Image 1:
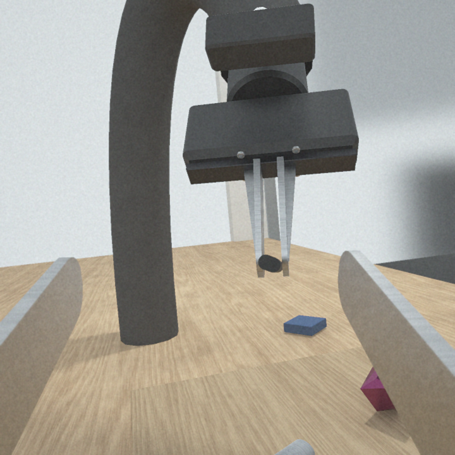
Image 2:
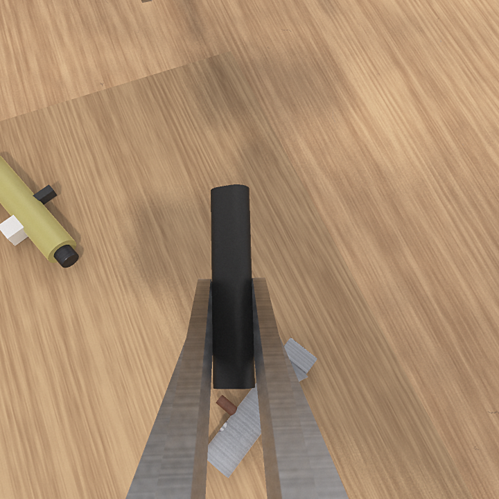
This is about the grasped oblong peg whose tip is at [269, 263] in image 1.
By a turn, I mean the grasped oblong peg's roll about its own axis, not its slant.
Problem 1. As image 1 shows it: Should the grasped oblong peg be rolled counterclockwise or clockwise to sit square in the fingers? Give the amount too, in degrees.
Counterclockwise, 23.9°
